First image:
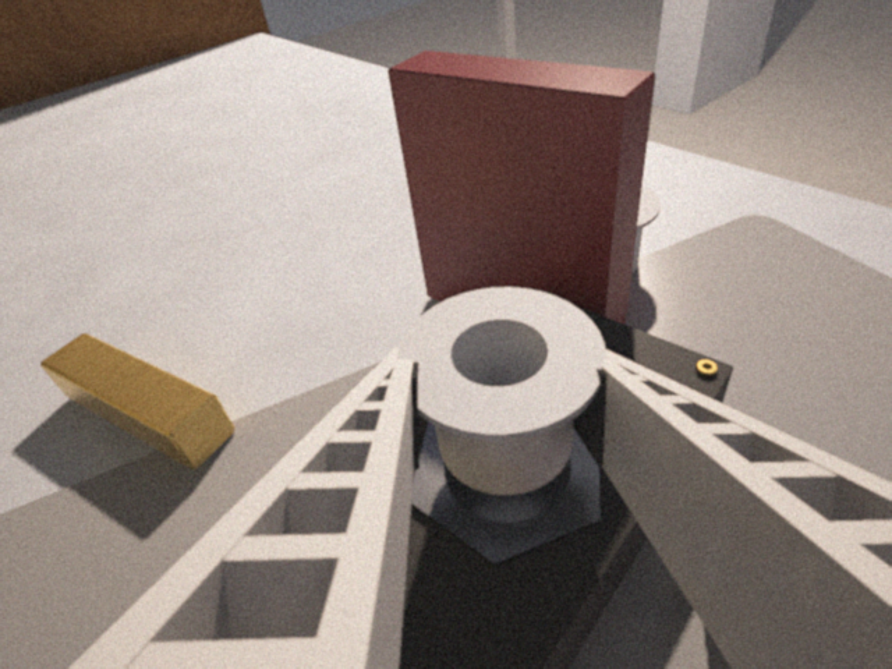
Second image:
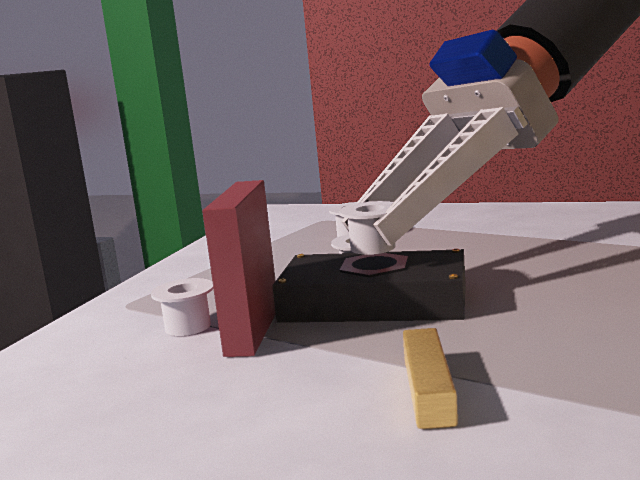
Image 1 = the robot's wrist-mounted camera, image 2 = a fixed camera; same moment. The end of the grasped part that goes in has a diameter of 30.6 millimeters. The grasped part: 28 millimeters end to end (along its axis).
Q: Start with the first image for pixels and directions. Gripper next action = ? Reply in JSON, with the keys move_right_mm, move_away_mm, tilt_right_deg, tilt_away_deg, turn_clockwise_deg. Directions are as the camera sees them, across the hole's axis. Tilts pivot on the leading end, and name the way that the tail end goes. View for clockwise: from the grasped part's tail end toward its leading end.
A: {"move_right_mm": -0.1, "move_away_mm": 0.0, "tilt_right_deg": 0, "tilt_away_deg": 0, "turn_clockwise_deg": 0}
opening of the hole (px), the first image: (506, 463)
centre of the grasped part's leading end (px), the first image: (504, 436)
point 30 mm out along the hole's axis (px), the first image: (499, 379)
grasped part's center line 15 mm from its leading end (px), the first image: (501, 393)
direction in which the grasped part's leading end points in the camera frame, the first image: [0.11, 0.74, 0.66]
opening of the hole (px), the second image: (374, 262)
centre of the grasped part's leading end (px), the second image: (373, 247)
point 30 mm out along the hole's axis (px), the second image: (370, 220)
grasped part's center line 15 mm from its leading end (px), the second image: (371, 226)
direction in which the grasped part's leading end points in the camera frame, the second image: [0.09, 0.96, 0.26]
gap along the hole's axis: 10.7 mm
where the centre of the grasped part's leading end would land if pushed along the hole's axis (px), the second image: (374, 262)
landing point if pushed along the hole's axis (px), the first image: (506, 463)
